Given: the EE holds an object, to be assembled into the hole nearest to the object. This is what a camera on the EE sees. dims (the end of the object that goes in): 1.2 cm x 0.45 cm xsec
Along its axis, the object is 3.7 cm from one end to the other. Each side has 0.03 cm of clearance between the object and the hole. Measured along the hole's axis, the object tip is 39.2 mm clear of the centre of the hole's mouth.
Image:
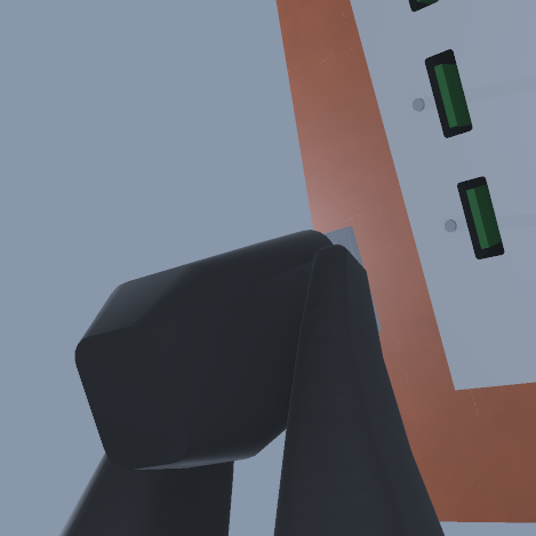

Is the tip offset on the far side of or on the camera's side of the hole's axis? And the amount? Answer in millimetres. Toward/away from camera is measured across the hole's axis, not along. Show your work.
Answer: Tip at x=349, y=282, hole at x=480, y=218
Gap along the axis ≈ 39.2 mm
Pushed straight in, it lands at x=487, y=224
Its miss has a component of 3.8 px towards the camera
Scale that way ≈ 5.88 px/mm
Offset = 3.8 / 5.88 = 0.6 mm
So: 0.6 mm to the camera's side

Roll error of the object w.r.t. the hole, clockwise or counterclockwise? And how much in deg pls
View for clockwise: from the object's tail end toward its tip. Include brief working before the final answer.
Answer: Across its tip, its midline runs from x=334, y=230 to x=364, y=334
Matched to the hole, that would run from x=334, y=230 to x=364, y=334
So it's rolled about 0°
So: 0°

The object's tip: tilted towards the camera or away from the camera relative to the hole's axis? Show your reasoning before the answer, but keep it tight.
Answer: If it were straight, the object would be seen about 36° from end-on
It's seen about 24° from end-on
Its tail end leans 36 - 24 = 12° towards the camera, so its tip points away from the camera
So: Away
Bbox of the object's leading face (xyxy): [316, 225, 382, 338]
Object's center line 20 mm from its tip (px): x=263, y=328
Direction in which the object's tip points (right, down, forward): [0.30, -0.20, 0.93]
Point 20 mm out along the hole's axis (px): x=421, y=242
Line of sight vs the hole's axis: 25°
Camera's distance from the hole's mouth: 11.4 cm
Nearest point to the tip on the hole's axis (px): x=340, y=273
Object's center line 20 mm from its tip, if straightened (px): x=223, y=335
